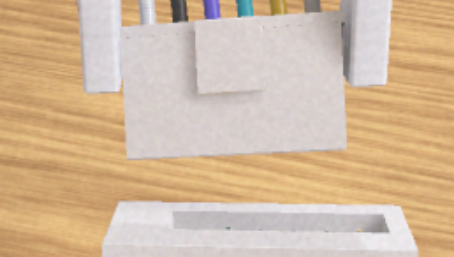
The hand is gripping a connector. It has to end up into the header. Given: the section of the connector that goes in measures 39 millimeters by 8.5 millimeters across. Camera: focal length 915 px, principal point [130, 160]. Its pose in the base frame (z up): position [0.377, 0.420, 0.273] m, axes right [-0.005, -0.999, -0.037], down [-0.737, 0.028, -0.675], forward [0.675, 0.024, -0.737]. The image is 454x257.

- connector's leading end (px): [236, 155]
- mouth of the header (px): [277, 221]
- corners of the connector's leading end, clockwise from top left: [126, 160], [134, 159], [344, 149], [347, 150]
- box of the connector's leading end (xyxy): [126, 149, 347, 160]
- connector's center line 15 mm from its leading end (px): [232, 72]
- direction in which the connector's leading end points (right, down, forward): [0.05, 1.00, 0.01]
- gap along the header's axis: 12.8 mm
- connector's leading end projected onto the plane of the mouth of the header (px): [235, 220]
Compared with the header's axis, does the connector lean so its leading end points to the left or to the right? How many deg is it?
right, 3°
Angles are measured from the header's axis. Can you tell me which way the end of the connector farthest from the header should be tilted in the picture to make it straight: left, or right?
Right
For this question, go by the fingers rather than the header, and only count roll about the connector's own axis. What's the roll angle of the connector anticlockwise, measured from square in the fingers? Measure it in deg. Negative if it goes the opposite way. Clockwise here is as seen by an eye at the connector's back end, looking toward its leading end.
-7
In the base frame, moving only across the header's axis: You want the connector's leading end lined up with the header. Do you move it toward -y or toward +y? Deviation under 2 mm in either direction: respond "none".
-y
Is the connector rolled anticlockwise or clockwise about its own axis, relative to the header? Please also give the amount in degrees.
clockwise, 2°
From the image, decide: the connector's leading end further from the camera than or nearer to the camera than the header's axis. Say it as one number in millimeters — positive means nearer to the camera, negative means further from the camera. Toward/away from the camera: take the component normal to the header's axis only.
-0.2
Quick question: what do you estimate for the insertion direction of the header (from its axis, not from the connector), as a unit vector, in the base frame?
[-0.49, 0.00, -0.87]
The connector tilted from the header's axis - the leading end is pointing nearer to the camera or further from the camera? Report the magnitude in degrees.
nearer, 18°
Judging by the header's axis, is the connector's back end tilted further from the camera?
yes
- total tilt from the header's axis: 18°
